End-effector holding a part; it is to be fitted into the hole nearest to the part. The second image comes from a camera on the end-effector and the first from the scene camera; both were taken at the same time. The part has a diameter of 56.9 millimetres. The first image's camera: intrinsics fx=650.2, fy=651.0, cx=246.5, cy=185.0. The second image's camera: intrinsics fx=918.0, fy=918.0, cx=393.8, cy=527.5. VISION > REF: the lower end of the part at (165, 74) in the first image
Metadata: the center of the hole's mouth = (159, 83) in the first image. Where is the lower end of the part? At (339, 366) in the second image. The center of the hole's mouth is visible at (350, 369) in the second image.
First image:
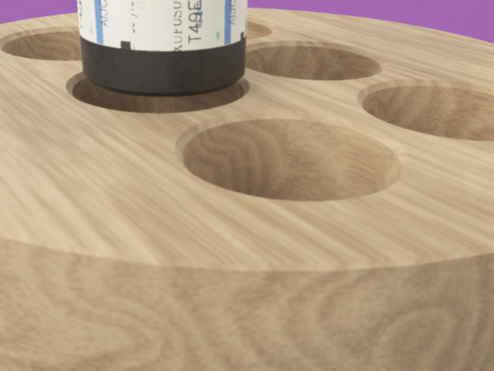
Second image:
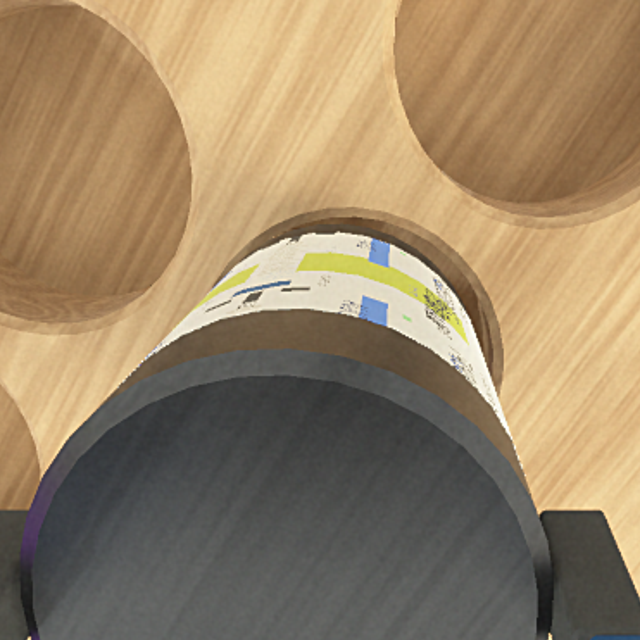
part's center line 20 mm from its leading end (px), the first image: (164, 17)
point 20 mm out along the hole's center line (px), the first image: (158, 26)
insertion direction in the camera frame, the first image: [-0.04, 0.90, 0.43]
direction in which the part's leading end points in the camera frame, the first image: [-0.03, 0.90, 0.43]
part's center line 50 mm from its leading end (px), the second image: (321, 449)
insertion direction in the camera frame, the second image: [0.00, -0.41, 0.91]
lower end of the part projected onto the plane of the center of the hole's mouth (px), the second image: (339, 362)
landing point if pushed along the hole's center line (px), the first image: (165, 82)
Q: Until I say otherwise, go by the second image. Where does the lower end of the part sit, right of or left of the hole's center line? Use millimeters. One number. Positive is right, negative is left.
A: -2.1
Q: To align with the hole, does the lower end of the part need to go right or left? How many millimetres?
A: right, 2.1 mm
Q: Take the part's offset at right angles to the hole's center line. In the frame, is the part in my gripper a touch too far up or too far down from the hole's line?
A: up
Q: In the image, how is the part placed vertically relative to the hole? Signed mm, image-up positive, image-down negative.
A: +1.3 mm
